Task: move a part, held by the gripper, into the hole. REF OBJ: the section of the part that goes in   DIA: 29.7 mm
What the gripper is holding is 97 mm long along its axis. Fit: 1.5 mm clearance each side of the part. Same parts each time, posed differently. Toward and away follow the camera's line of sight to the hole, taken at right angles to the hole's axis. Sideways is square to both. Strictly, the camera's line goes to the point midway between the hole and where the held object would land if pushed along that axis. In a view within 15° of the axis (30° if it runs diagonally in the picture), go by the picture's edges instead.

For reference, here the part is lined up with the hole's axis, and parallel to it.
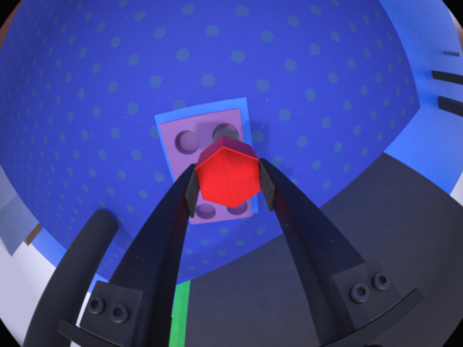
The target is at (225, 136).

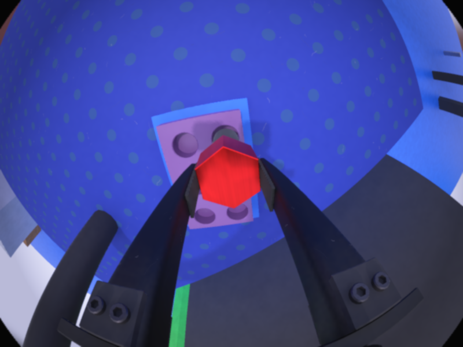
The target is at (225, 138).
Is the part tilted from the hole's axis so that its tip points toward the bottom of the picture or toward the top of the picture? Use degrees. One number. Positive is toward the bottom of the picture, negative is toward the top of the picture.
0
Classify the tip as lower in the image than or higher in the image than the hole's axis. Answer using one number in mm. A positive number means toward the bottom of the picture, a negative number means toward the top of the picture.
0.2

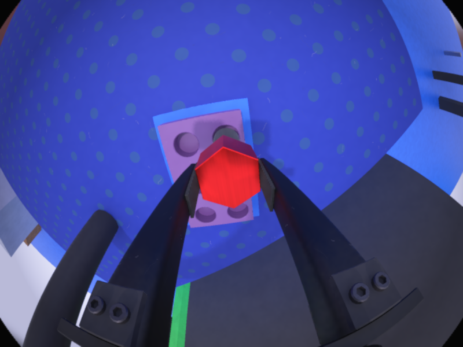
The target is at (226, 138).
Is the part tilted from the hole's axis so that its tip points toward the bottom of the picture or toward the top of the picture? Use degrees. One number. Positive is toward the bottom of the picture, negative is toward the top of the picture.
0
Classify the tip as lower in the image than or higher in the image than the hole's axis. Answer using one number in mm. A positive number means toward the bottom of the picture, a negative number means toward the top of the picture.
-0.9

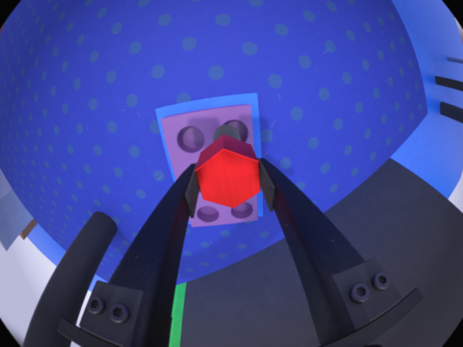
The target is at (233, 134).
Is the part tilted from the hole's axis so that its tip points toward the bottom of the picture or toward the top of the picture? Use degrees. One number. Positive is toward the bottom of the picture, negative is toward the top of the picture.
-2
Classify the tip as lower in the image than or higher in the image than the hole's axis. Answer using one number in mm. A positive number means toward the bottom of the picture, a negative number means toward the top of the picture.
2.5

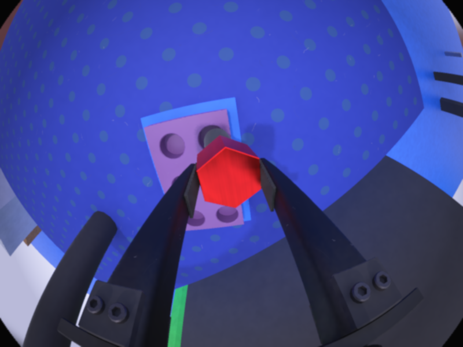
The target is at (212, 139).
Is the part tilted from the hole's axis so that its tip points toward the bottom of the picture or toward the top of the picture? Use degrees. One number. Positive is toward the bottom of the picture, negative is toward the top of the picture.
-1
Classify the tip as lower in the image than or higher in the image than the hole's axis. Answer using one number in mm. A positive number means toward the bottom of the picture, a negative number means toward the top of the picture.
0.5

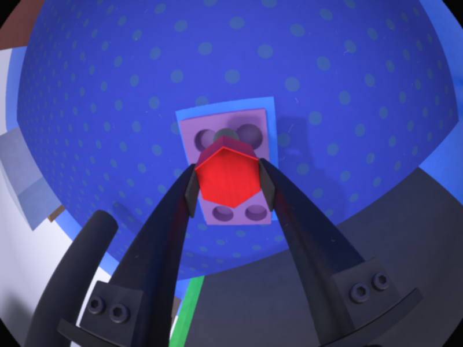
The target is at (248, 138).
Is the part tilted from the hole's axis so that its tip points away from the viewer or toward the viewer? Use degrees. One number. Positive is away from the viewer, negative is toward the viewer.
6
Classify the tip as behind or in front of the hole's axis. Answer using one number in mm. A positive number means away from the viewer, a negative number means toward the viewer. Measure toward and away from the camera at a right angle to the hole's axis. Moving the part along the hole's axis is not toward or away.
11.0

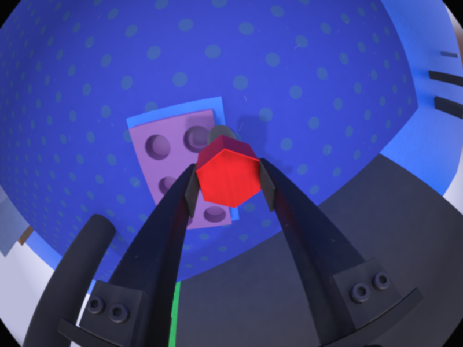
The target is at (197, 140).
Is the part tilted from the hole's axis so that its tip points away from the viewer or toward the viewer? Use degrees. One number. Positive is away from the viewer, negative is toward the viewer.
-1
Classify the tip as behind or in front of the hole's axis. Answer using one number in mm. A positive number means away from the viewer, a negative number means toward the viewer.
-8.1

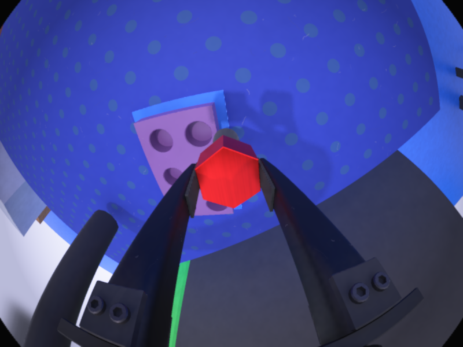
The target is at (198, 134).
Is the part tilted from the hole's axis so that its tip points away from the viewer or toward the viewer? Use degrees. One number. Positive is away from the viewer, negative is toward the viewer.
10
